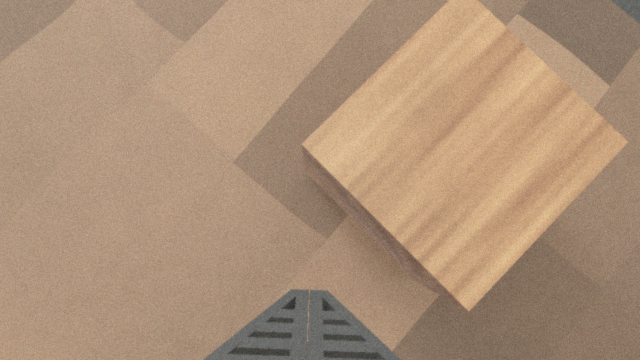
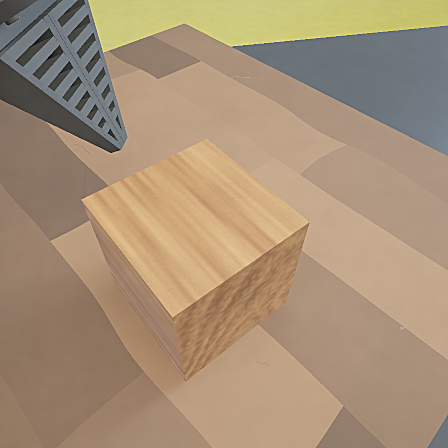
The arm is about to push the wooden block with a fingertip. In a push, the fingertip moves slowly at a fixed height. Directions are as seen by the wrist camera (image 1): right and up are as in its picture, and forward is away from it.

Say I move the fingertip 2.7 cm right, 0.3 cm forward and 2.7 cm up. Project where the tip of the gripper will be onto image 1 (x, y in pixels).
[405, 201]

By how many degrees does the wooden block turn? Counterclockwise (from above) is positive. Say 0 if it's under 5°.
0
